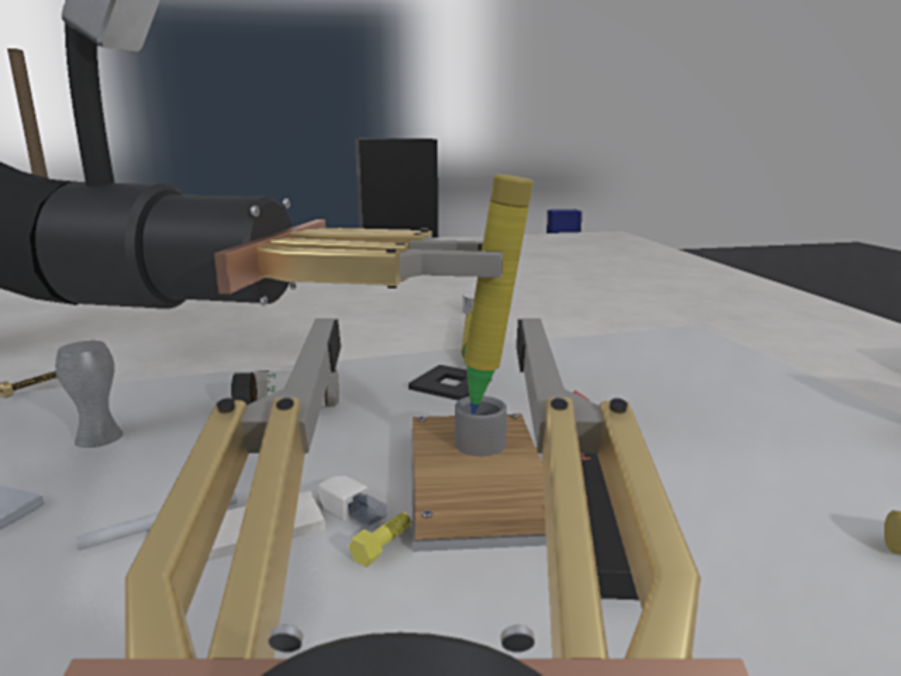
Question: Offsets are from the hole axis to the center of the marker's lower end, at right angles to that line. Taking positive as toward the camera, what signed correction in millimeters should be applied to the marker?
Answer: -11.1 mm
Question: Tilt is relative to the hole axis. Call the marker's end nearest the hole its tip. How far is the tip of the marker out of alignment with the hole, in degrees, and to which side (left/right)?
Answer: 9 degrees, left
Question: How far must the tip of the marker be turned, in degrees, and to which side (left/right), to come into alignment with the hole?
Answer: 9 degrees, right
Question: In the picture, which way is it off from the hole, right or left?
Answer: left
